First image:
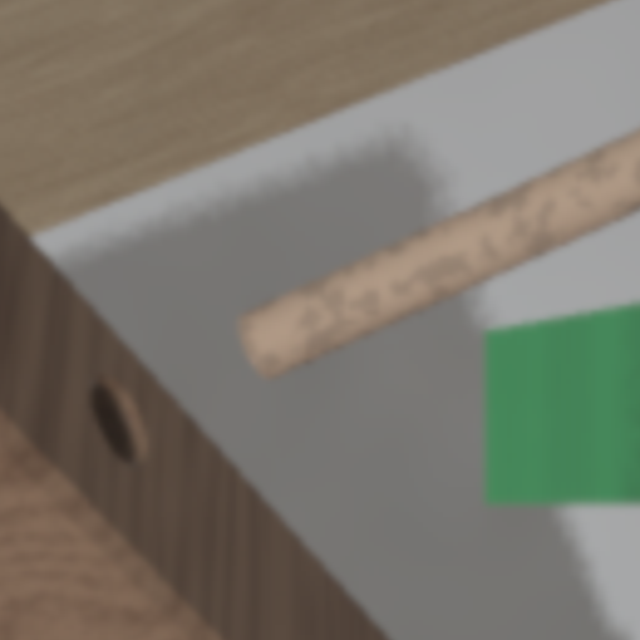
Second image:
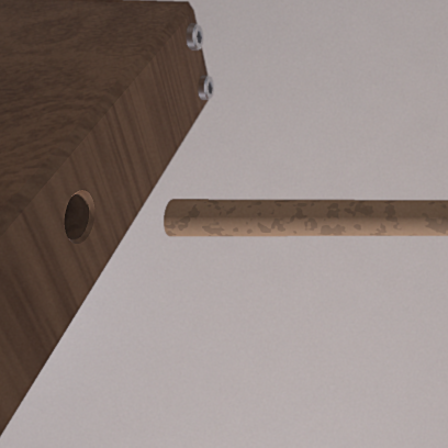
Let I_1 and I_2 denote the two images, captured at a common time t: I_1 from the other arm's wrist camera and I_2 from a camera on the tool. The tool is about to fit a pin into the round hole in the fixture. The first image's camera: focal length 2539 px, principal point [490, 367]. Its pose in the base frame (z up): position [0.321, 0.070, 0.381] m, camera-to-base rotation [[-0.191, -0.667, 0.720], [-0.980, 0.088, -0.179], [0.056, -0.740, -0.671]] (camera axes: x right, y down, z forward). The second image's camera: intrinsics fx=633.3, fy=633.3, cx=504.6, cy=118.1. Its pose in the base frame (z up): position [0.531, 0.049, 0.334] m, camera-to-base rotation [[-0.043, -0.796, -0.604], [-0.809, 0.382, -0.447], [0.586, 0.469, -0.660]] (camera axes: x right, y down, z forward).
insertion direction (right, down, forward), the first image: [-0.88, 0.39, 0.28]
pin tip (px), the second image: [171, 217]
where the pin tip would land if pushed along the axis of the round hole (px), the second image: [77, 217]
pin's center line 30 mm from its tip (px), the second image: [379, 217]
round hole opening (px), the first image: [119, 420]
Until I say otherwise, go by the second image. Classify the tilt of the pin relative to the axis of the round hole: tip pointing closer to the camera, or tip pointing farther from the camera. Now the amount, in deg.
0 degrees
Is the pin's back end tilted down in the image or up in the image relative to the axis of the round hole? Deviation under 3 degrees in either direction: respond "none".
none
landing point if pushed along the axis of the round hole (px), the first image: [115, 412]
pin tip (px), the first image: [257, 346]
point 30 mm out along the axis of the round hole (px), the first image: [455, 265]
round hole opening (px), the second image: [80, 216]
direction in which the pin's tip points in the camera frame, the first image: [-0.88, 0.39, 0.28]
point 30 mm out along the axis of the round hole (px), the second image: [292, 217]
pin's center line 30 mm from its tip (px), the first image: [606, 184]
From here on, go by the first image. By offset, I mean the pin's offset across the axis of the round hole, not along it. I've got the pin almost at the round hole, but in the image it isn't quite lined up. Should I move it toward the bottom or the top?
bottom
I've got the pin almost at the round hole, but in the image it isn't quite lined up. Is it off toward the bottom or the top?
top
